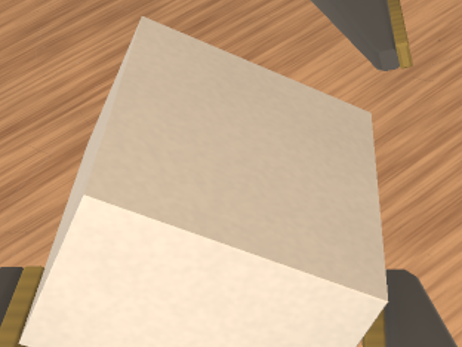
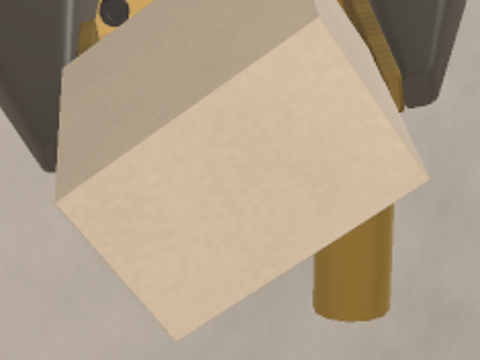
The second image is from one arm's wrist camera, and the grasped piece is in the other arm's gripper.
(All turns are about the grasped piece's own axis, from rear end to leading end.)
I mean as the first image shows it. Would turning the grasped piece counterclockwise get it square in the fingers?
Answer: Yes
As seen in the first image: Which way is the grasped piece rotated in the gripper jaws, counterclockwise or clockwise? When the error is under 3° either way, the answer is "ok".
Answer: Clockwise
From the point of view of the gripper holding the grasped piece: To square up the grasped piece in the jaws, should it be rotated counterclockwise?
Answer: Yes
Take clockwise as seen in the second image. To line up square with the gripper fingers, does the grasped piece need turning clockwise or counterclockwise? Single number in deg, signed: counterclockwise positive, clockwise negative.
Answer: -26
